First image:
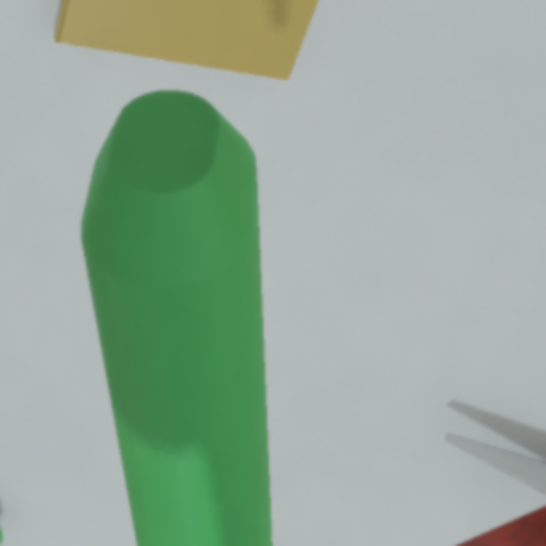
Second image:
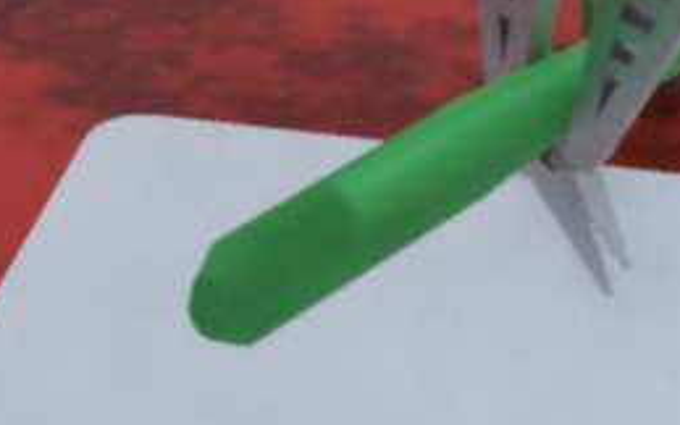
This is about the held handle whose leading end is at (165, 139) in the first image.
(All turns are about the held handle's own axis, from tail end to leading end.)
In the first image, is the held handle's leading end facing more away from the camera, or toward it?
toward
